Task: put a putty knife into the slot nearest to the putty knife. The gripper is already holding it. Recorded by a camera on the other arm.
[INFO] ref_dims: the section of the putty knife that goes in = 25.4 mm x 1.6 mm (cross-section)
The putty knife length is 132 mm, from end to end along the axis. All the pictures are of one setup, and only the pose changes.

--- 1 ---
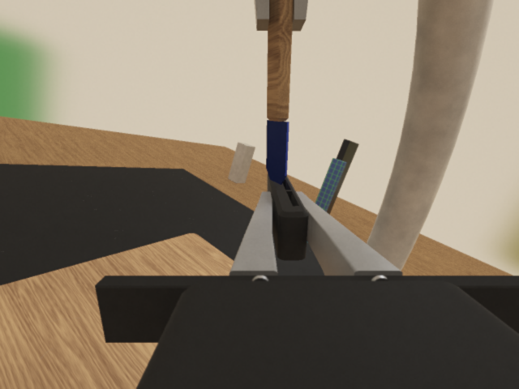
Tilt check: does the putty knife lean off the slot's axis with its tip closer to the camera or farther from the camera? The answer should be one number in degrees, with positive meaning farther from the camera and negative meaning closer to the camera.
2

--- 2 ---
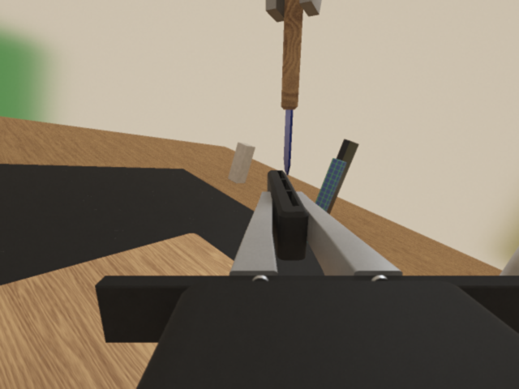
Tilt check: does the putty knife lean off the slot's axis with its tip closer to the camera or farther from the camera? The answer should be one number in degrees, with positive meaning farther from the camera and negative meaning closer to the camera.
0

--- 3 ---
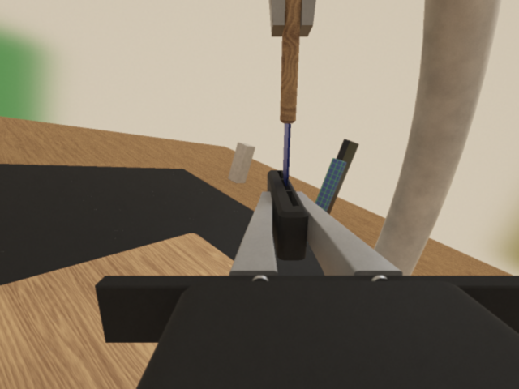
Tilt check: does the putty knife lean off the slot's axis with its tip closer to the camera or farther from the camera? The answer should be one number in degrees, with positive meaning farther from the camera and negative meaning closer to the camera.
0

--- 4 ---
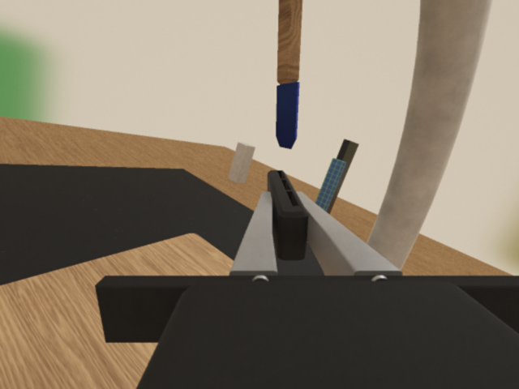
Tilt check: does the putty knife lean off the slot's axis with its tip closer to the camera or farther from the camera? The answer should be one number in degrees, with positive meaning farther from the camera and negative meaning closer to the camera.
0

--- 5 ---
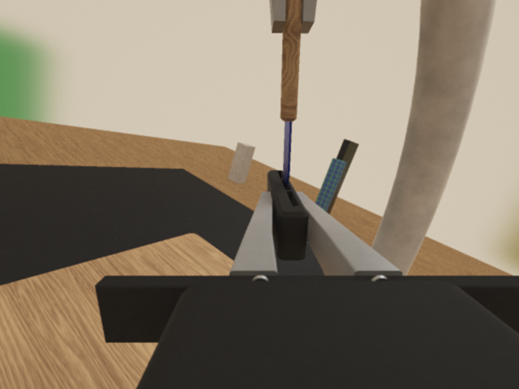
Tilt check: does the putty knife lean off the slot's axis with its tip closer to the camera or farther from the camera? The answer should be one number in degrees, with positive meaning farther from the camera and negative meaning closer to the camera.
0

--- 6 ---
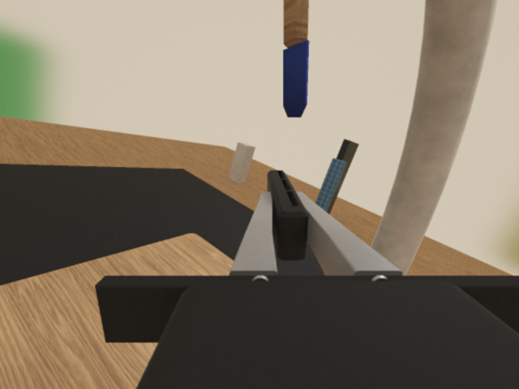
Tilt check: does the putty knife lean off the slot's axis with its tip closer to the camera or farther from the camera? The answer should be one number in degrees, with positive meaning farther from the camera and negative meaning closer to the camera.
0

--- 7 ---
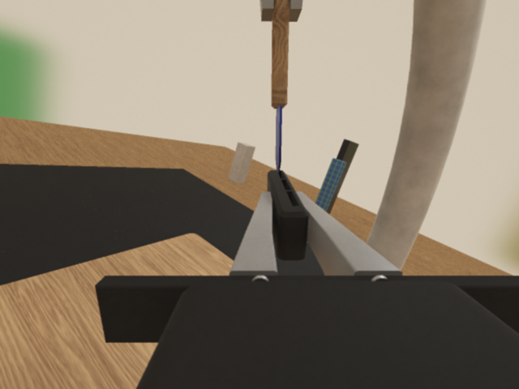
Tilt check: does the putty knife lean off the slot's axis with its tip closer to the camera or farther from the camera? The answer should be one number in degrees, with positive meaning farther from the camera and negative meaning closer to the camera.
-5

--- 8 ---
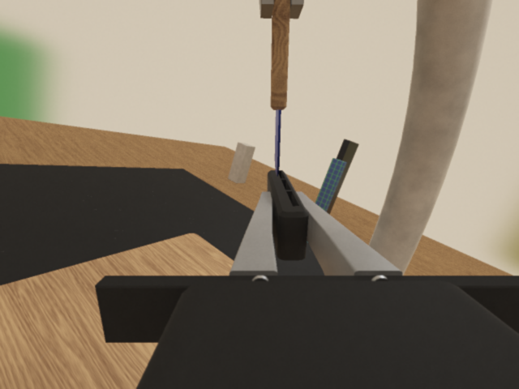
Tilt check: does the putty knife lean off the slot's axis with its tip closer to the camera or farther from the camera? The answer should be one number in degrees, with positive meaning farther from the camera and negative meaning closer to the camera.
0
